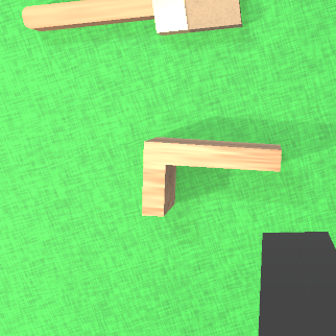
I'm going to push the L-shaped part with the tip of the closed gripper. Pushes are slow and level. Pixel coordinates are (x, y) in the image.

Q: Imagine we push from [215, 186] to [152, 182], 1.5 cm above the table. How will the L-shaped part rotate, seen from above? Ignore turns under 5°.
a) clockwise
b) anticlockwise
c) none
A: a
